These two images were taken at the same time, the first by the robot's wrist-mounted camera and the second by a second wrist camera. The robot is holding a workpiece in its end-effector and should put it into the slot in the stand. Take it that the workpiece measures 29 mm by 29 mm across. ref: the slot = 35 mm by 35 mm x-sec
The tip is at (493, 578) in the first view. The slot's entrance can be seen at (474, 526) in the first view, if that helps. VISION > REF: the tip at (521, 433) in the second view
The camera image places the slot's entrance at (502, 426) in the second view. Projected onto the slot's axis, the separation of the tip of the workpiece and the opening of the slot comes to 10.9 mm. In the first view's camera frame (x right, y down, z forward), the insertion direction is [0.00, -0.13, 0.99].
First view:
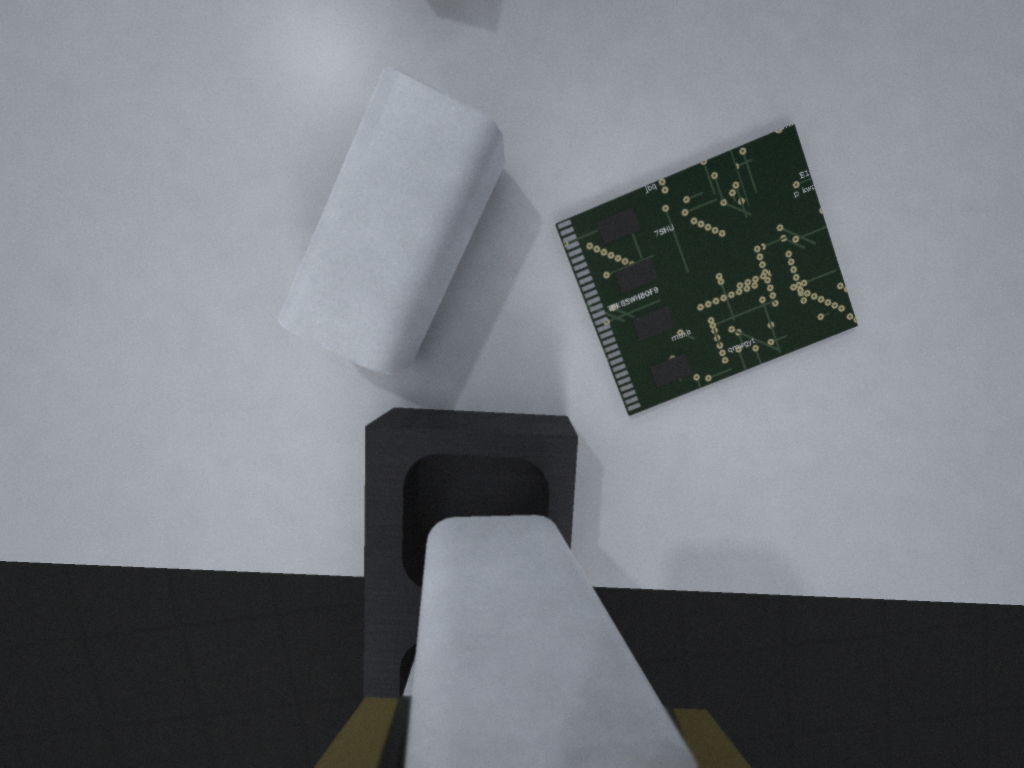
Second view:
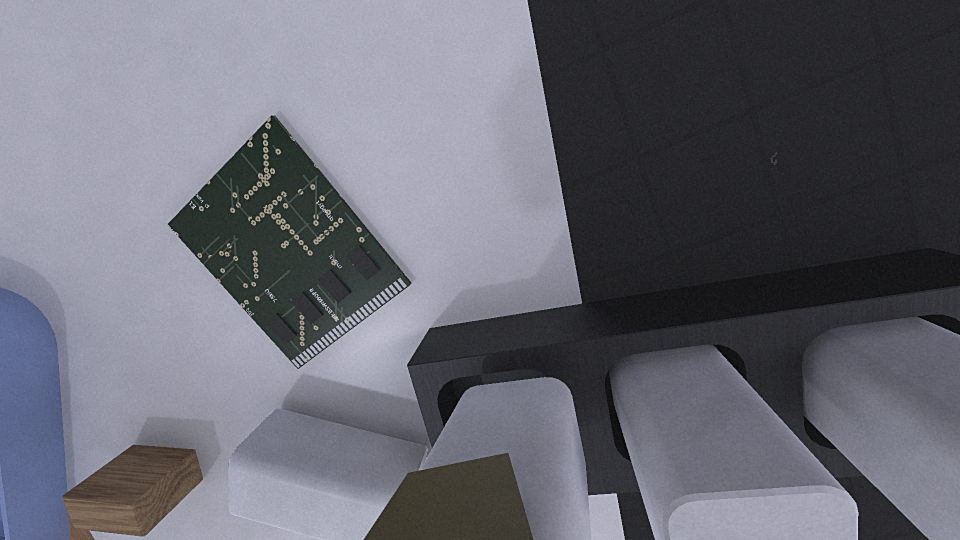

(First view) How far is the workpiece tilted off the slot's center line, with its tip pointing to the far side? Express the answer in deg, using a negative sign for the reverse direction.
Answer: 3

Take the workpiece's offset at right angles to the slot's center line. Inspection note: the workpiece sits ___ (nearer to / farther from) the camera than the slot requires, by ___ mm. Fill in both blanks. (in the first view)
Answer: Farther from, 6 mm

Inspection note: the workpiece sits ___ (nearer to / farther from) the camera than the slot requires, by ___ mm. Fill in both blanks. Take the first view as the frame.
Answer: Farther from, 6 mm
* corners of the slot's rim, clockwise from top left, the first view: (403, 451), (551, 459), (543, 597), (401, 590)
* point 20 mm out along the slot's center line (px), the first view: (465, 568)
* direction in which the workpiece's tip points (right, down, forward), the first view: [-0.15, -0.09, 0.98]
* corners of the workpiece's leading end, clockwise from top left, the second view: (459, 389), (565, 376), (586, 479), (482, 486)
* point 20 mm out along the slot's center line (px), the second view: (496, 480)
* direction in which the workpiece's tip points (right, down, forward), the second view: [0.21, -0.14, 0.97]
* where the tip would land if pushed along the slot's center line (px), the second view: (523, 408)
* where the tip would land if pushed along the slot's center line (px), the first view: (495, 554)

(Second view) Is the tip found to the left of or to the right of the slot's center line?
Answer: right

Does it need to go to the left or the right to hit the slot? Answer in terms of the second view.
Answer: left
